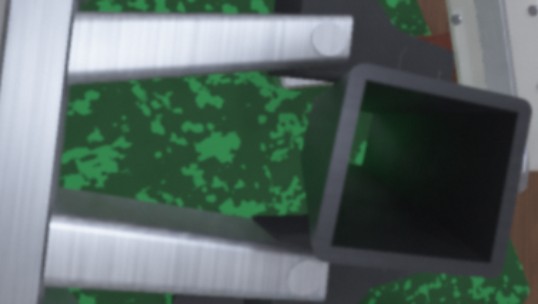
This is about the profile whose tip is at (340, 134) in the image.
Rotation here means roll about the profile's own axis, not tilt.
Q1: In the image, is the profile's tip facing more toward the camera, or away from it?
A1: Away
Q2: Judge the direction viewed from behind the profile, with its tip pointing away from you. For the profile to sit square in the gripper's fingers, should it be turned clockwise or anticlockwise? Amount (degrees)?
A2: Anticlockwise, 6 degrees
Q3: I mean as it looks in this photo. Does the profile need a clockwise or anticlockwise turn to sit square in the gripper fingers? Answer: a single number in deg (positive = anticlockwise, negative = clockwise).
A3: 6
